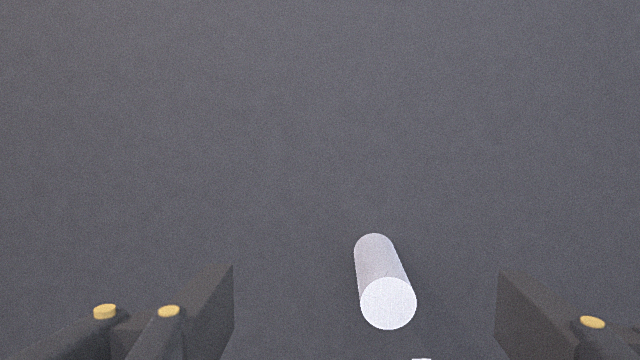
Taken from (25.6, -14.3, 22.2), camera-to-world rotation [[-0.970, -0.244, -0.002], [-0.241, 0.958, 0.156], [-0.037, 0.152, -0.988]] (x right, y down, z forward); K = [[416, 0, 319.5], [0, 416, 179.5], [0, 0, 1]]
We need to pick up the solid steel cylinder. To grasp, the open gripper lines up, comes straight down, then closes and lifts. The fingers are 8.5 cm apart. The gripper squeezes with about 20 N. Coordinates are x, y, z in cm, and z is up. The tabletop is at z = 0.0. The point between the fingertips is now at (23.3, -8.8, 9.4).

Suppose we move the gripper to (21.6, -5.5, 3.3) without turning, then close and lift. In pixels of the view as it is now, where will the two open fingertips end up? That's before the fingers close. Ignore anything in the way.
(284, 312) and (461, 317)

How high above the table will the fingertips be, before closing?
3.3 cm

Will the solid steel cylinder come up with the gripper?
No

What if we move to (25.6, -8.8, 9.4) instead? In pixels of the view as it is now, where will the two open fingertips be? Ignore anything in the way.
(165, 280) and (426, 286)

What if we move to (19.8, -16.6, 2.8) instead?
(378, 96) and (568, 97)

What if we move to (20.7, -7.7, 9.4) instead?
(302, 345) and (562, 353)
